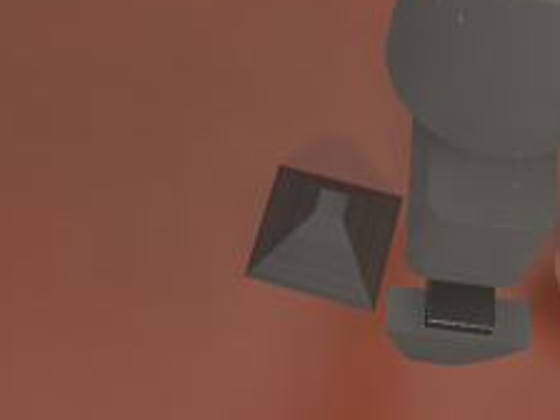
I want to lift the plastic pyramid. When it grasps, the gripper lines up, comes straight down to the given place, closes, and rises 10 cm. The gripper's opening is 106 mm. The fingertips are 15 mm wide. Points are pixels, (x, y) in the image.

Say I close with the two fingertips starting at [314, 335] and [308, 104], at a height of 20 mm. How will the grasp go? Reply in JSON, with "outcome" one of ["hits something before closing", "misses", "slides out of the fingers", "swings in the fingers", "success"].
{"outcome": "slides out of the fingers"}
